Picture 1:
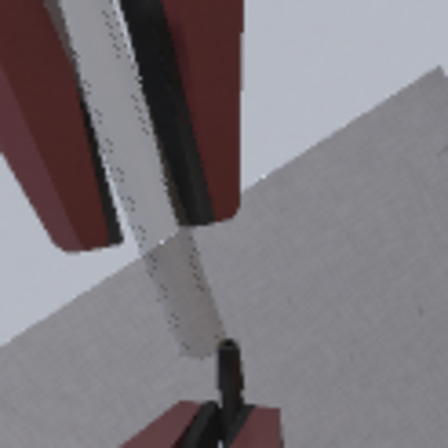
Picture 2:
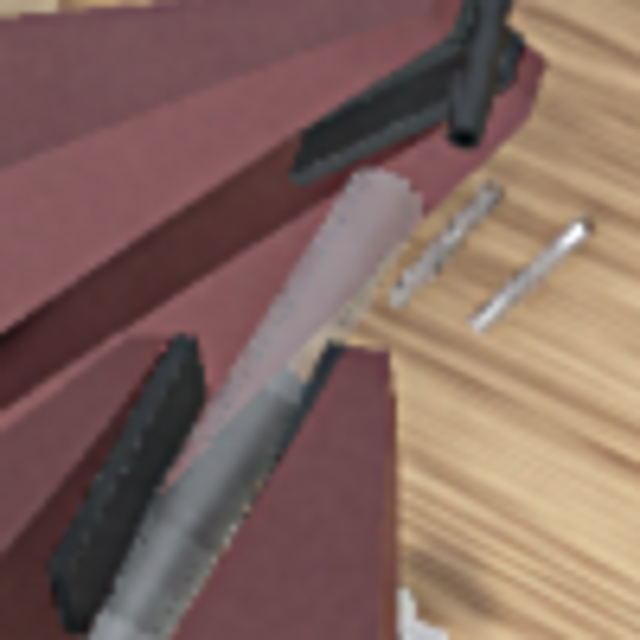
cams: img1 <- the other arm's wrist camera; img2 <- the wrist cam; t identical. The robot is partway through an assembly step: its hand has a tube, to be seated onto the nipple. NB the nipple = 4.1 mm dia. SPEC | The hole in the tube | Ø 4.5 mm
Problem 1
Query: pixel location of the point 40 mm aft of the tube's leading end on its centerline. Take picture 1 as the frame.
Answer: (100, 60)
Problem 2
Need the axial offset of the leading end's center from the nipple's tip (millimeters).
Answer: 3.1 mm
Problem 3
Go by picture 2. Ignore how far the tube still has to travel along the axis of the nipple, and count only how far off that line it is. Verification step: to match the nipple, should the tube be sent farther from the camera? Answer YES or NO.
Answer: NO
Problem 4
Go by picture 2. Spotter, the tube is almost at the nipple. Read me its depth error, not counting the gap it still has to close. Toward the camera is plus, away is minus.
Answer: -5.7 mm
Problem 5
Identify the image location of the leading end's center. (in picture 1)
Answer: (202, 344)
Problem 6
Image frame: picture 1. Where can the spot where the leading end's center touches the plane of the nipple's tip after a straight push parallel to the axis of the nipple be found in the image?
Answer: (204, 365)
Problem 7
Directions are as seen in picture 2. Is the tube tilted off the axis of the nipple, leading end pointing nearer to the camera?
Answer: yes
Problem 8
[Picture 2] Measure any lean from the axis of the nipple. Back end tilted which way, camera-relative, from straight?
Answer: Away from the camera.
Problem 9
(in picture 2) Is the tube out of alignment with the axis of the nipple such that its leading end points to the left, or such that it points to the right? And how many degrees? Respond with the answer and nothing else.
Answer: right, 15°
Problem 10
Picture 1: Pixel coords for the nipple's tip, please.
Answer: (227, 343)
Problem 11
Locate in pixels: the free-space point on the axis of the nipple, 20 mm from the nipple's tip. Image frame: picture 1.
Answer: (217, 204)
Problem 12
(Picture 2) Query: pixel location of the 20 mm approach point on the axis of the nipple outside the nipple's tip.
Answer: (423, 317)
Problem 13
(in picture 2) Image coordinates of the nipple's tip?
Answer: (463, 138)
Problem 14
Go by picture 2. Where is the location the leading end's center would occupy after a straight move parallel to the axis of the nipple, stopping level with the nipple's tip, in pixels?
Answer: (396, 166)
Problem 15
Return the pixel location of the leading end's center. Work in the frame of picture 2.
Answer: (390, 192)
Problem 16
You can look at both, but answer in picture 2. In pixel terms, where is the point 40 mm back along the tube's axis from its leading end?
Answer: (158, 571)
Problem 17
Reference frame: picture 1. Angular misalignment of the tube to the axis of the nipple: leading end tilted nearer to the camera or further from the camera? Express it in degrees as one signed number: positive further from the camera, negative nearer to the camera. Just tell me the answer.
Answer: 12
